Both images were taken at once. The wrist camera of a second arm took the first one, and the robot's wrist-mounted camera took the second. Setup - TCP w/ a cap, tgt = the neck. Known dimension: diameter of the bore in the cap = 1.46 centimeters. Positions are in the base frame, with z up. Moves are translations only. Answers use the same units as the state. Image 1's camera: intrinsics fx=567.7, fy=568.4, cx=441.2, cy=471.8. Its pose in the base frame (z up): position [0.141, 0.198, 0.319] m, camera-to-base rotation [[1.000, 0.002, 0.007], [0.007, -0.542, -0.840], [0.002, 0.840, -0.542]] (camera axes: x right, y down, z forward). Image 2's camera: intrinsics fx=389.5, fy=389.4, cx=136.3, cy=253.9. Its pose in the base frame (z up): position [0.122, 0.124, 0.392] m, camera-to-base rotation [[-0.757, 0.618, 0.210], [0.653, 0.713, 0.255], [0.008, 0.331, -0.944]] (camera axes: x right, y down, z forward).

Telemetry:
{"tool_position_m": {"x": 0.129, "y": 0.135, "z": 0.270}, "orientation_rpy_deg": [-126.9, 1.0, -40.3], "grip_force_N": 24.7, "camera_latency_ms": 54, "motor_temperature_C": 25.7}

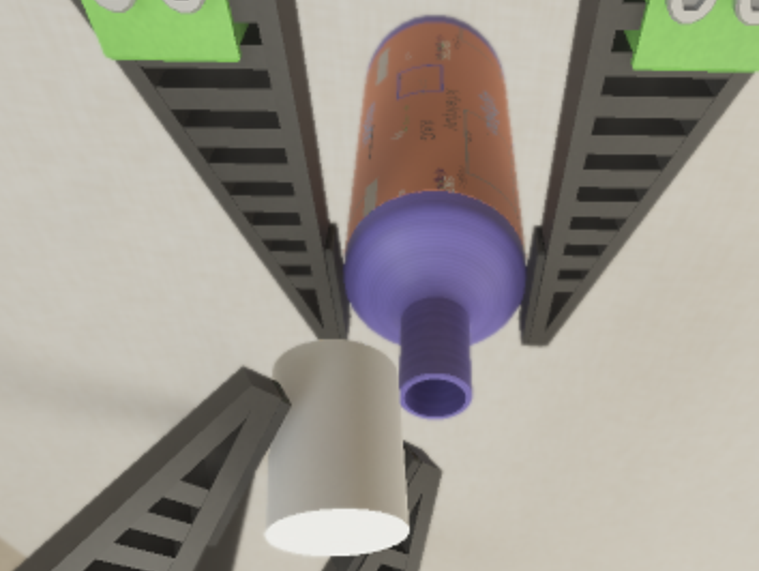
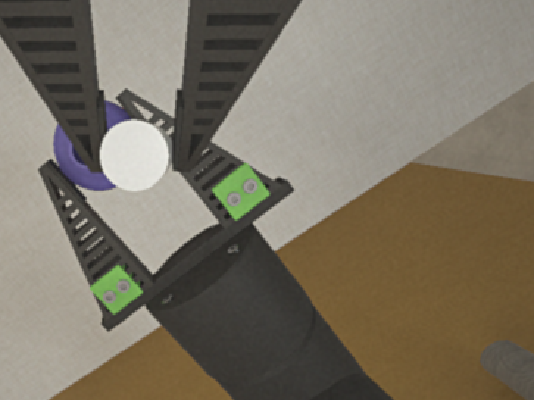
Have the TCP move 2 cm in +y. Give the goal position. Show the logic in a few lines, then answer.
Now at {"x": 0.129, "y": 0.135, "z": 0.270}
Move by {"x": 0.000, "y": 0.020, "z": 0.000}
x: 0.129 + 0.000 = 0.129
y: 0.135 + 0.020 = 0.155
z: 0.270 + 0.000 = 0.270
Final answer: {"x": 0.129, "y": 0.155, "z": 0.270}
